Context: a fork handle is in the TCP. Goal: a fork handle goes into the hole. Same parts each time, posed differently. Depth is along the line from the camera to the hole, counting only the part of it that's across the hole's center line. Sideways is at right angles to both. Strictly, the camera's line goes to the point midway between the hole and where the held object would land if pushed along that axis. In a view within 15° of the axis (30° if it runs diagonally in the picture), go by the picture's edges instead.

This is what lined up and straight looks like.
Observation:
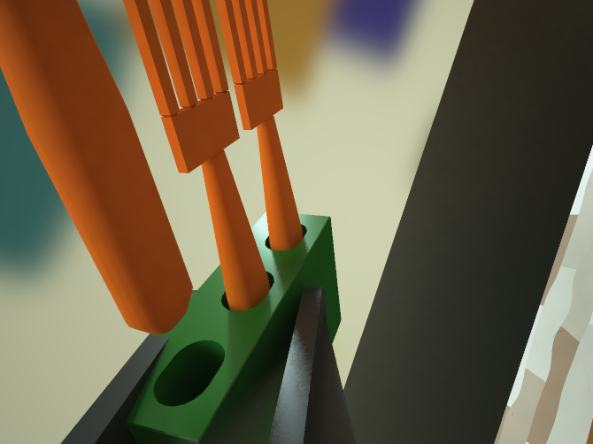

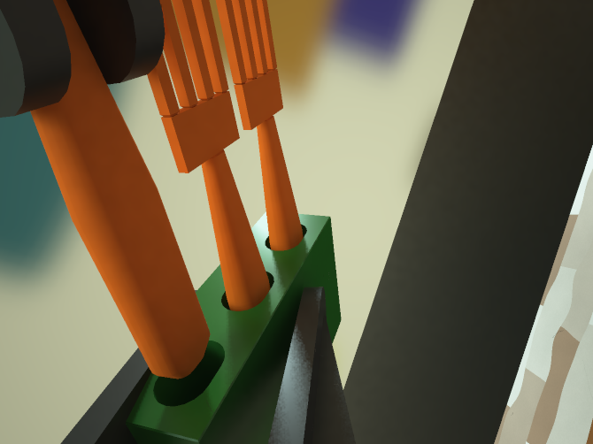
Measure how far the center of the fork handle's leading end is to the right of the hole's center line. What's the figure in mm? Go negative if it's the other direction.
0.0
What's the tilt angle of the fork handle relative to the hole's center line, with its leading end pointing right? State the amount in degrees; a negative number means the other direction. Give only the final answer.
0.0
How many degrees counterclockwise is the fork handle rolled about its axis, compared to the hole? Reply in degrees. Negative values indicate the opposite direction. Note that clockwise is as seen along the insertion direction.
-3.5
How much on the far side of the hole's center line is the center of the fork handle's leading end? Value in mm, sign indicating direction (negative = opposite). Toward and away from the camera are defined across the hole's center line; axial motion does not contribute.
+0.4
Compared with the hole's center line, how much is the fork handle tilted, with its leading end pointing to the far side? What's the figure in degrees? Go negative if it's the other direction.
0.0

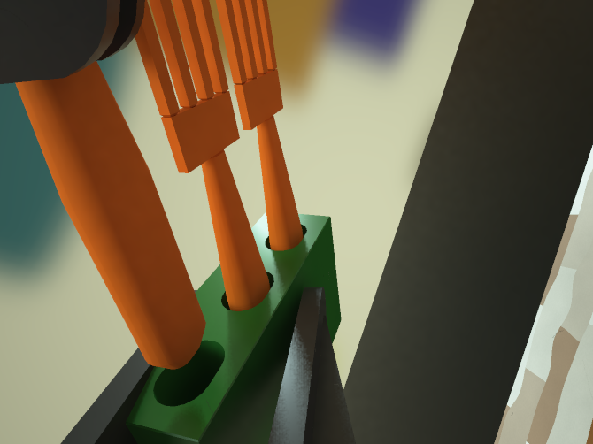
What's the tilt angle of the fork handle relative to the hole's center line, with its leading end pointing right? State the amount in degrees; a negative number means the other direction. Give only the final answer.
+0.1
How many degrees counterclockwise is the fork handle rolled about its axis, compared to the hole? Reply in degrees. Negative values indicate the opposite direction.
0.0
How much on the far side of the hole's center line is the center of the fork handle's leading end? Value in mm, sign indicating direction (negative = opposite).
+0.1
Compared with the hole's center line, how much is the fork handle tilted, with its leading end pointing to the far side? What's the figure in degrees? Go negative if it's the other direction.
+0.1

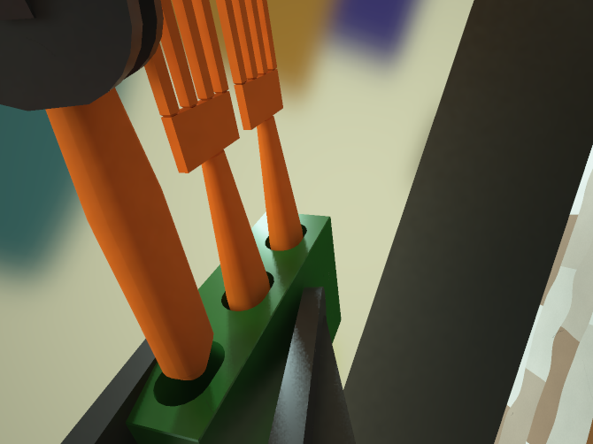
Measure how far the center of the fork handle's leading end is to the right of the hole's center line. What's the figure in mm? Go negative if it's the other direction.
+1.1
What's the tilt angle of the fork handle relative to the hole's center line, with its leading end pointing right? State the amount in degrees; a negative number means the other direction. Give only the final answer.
0.0
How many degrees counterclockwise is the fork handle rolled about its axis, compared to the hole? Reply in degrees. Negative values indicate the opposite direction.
+20.6
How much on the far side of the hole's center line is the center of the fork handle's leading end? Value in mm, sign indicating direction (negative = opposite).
-1.3
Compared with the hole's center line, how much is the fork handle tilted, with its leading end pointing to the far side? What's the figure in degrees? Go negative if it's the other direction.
0.0

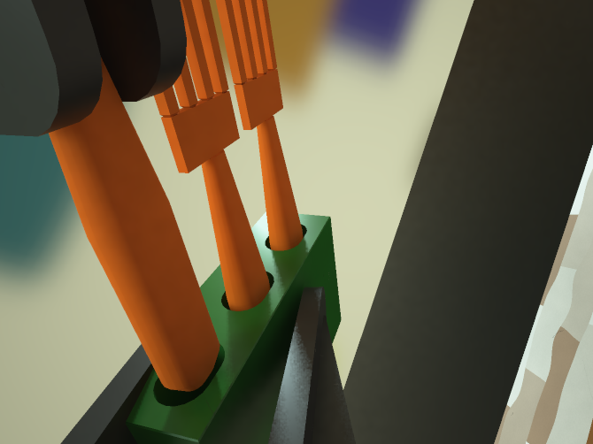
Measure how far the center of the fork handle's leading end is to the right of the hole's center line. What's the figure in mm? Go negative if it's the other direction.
+0.8
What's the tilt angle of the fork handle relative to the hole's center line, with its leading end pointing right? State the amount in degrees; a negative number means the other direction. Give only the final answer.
-0.1
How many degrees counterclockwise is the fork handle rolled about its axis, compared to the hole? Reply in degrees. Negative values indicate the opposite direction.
-1.0
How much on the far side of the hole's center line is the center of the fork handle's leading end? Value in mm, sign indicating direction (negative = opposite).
-1.9
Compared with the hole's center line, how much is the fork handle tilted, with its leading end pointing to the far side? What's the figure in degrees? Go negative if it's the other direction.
-0.1

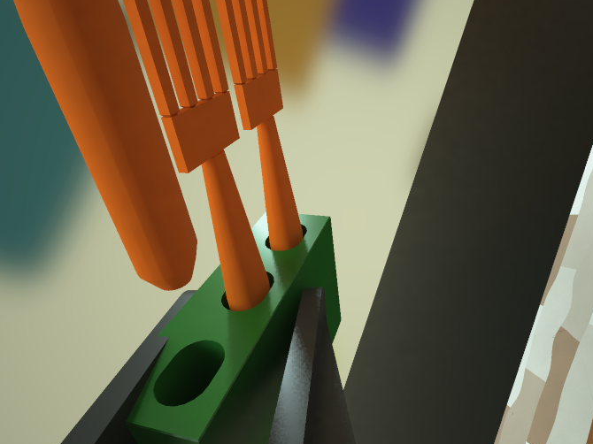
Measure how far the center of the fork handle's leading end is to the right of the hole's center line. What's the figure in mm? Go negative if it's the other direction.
+3.6
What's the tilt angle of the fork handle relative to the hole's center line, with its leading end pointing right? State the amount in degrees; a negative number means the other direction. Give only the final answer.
0.0
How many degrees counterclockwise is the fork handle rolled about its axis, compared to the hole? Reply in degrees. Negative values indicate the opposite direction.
+31.2
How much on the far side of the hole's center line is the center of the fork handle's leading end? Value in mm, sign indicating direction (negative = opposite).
-4.8
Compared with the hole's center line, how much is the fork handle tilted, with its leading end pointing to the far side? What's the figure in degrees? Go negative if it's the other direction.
+1.4

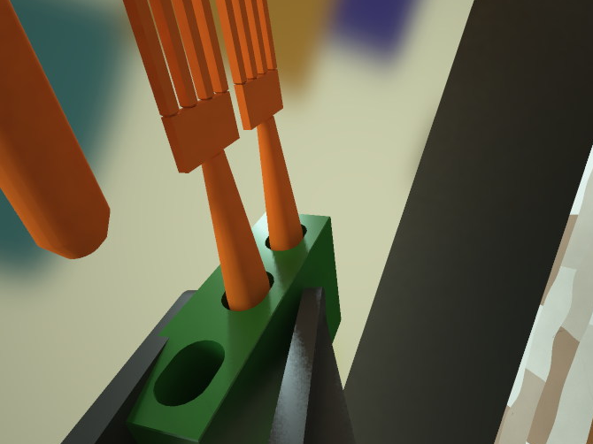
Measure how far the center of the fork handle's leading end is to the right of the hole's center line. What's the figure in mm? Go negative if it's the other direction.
-6.0
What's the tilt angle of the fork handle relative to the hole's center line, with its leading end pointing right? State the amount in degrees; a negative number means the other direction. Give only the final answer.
+1.2
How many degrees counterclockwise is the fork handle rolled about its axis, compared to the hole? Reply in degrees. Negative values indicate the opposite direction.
+18.4
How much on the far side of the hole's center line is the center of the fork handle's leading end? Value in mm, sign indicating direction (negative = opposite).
+8.5
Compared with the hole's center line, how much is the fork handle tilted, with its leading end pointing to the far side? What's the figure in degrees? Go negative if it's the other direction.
+1.0
